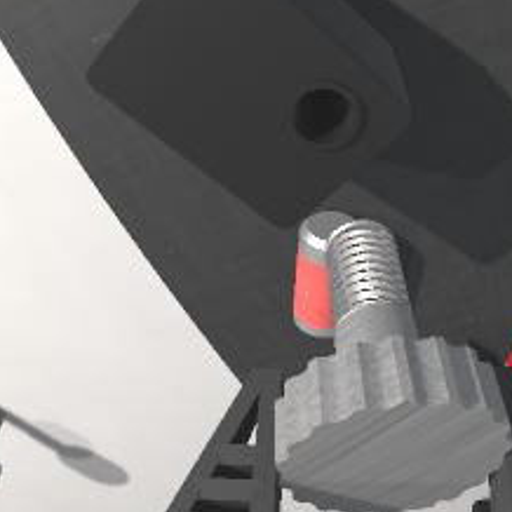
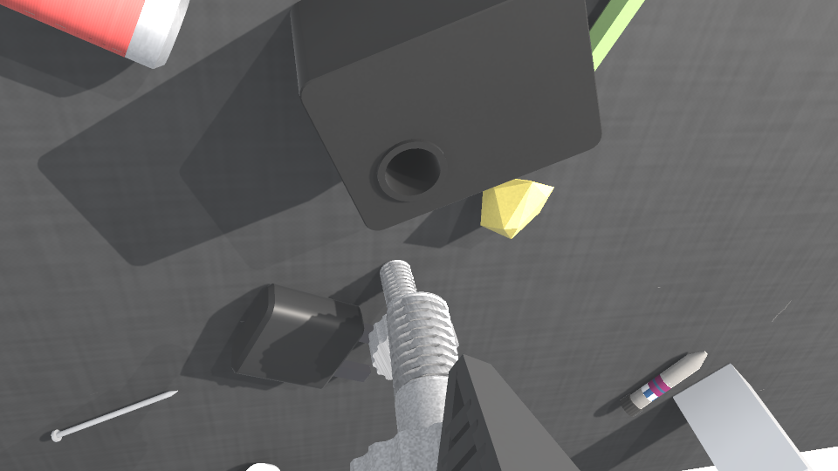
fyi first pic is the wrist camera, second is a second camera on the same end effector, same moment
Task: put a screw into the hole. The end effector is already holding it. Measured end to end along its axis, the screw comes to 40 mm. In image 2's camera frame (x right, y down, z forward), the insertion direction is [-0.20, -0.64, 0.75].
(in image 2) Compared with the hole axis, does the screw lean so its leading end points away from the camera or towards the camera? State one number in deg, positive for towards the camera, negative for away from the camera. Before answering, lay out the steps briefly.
Leading end at (417, 311)
20 mm back along its center line: (431, 405)
If it were straight, that would be at (441, 401)
The difference has a component of 1.0 px away from the camera
At about 3.48 px/mm, that's 1.0 / 3.48 = 0.3 mm
Its rear end leans asin(0.3 / 20) = 1° that way, so its leading end points towards the camera
Answer: 1
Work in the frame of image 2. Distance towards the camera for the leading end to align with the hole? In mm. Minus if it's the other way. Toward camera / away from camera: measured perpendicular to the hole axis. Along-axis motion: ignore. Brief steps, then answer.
Image 2: leading end at (417, 311), hole at (413, 172)
Image 1: leading end at (360, 246), hole at (322, 116)
Let g be the gap along the axis, d the offset away from image 2's camera, and s the offset to the right in image 2
s ≈ -7.7 mm
In image 2 it looks 24.6 mm out along the axis: 0.59 g + 0.81 d + 0.04 s = 24.6
In image 1 it looks 20.9 mm out along the axis: 0.42 g - 0.6 d - 0.68 s = 20.9
Solving: g = 39.8 mm, d = 1.8 mm
Answer: 1.8
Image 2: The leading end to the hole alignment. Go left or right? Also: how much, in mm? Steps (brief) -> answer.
Leading end at (417, 311), hole at (413, 172)
Gap along the axis ≈ 39.8 mm
Pushed straight in, it lands at (383, 188)
Its miss has a component of 32.7 px left
Scale that way ≈ 4.27 px/mm
Offset = 32.7 / 4.27 = 7.7 mm
Answer: right, 7.7 mm
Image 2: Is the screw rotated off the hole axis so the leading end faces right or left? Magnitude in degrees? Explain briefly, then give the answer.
Leading end at (417, 311)
20 mm back along its center line: (431, 405)
If it were straight, that would be at (441, 401)
The difference has a component of 11.0 px left
At about 6.17 px/mm, that's 11.0 / 6.17 = 1.8 mm
Its rear end leans asin(1.8 / 20) = 5° that way, so its leading end points right
Answer: right, 5°
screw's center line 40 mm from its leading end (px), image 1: (396, 465)
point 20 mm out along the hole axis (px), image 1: (322, 162)
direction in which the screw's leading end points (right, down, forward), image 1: [-0.07, -0.67, 0.74]
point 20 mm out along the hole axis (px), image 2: (431, 226)
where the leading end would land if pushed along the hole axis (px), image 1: (351, 136)
